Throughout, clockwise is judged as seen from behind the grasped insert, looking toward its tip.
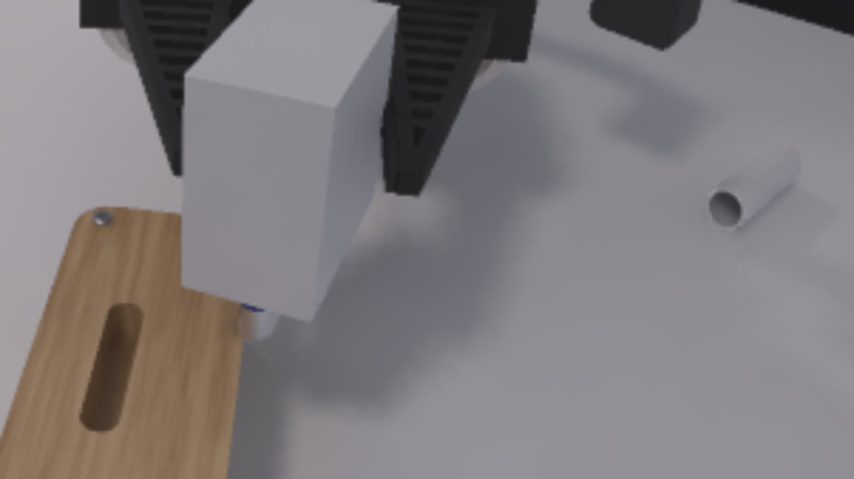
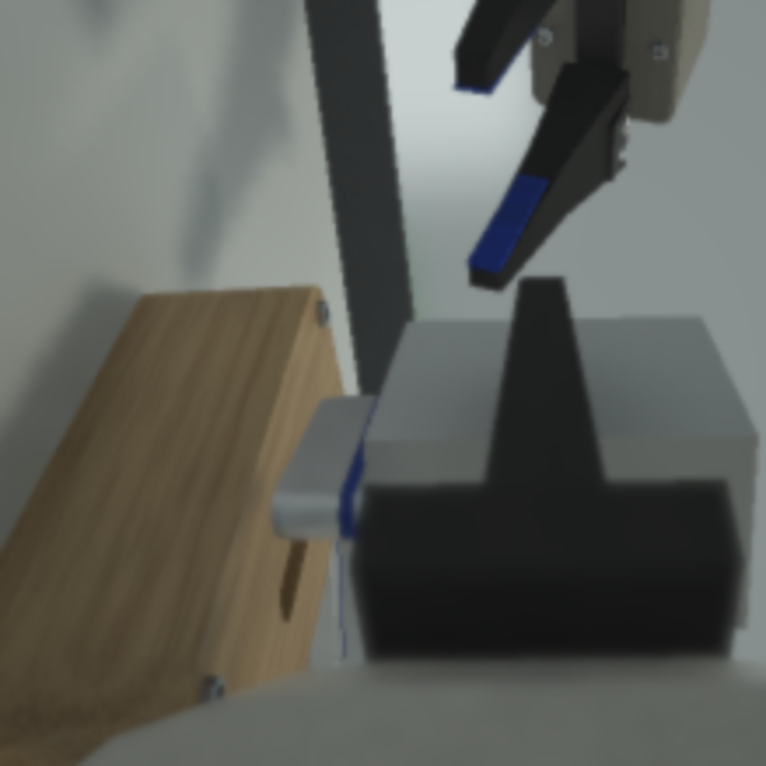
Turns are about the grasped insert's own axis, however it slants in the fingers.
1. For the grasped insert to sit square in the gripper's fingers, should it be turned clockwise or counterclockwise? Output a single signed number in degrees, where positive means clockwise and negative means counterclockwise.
-16.2
